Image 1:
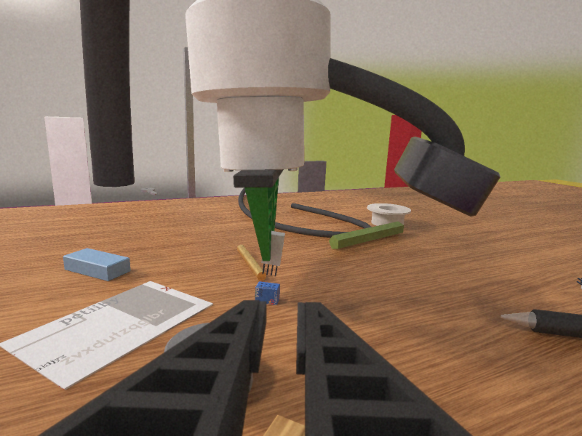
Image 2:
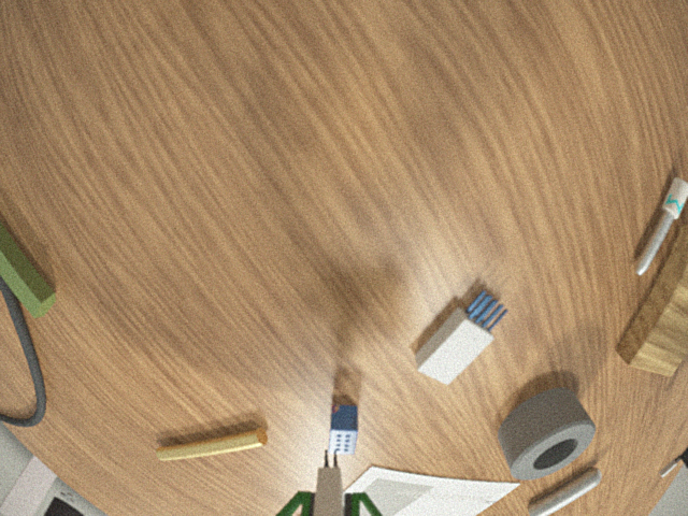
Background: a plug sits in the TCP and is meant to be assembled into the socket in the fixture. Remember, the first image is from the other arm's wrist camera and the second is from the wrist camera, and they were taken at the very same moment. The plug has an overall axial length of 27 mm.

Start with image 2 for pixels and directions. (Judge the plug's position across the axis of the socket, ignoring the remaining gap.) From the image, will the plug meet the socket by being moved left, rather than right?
No

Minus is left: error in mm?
-3.0 mm

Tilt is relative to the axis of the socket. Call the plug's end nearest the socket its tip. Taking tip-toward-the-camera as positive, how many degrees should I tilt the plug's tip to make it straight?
6.7 degrees

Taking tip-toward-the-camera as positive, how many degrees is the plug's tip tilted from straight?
-6.7 degrees

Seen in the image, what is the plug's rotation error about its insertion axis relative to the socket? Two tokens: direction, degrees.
anticlockwise 7.0
